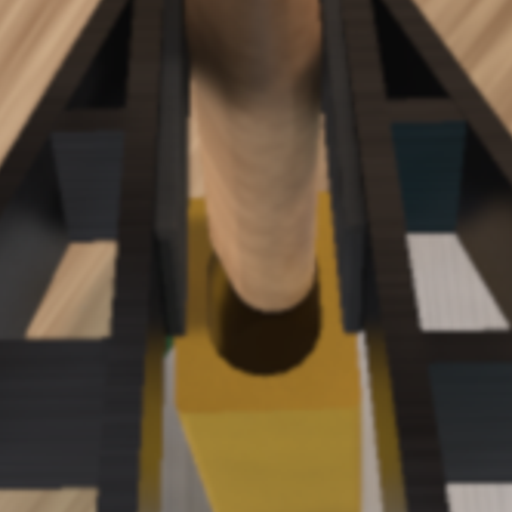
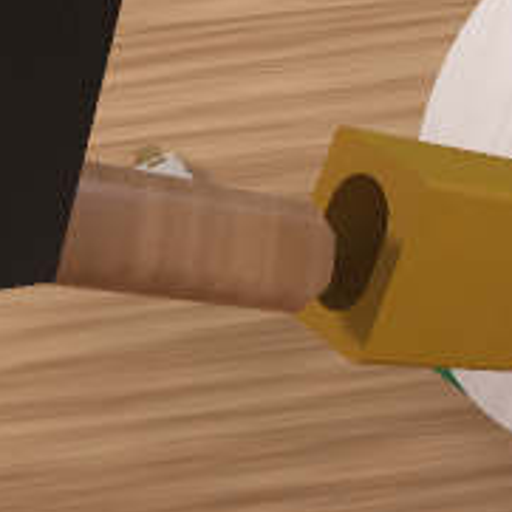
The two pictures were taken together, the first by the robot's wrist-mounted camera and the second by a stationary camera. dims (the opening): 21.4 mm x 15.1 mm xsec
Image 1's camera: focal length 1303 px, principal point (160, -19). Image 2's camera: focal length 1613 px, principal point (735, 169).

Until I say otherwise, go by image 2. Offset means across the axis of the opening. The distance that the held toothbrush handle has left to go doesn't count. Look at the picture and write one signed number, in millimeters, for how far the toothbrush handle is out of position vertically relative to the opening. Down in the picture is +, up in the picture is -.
+3.2 mm
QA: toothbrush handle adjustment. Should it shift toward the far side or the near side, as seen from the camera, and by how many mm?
Near side, 1.2 mm
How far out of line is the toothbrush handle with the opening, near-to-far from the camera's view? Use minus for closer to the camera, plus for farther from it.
+1.2 mm
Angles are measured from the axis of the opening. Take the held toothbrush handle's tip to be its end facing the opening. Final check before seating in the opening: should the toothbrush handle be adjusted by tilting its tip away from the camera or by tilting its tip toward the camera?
It should be adjusted by tilting its tip 2.1° away from the camera.
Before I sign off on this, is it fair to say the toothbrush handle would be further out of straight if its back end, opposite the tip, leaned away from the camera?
Yes
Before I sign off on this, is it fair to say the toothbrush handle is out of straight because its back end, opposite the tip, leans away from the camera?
Yes
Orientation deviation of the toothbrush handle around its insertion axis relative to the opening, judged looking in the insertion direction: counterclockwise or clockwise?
counterclockwise
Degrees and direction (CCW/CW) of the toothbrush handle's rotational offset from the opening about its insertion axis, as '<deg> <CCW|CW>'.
24.7 CCW
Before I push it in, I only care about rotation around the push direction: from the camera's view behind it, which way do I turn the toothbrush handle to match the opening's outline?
Clockwise
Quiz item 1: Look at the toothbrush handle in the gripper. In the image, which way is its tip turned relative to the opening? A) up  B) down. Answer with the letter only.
B
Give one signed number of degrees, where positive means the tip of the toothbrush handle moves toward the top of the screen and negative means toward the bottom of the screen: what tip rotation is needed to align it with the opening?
1.9
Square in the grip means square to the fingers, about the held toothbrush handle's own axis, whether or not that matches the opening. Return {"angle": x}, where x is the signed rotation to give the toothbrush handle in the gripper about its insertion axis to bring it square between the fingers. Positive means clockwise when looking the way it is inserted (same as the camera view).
{"angle": 24.7}
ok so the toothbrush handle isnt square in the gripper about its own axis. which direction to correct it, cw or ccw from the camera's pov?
cw
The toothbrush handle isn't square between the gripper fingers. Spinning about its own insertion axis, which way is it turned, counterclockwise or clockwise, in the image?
counterclockwise
